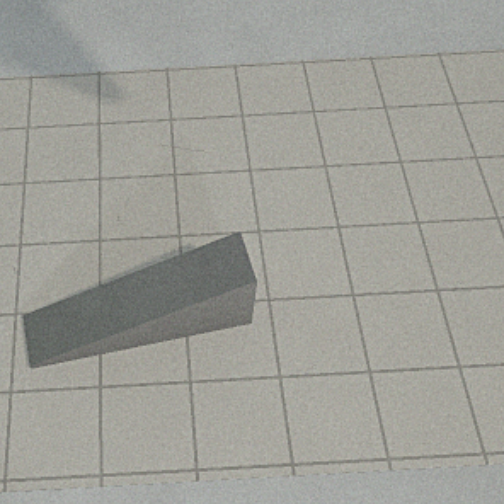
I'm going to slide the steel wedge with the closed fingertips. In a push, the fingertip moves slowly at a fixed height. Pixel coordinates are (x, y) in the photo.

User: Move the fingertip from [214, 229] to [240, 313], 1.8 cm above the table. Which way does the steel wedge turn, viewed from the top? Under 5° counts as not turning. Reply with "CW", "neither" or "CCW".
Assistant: CW
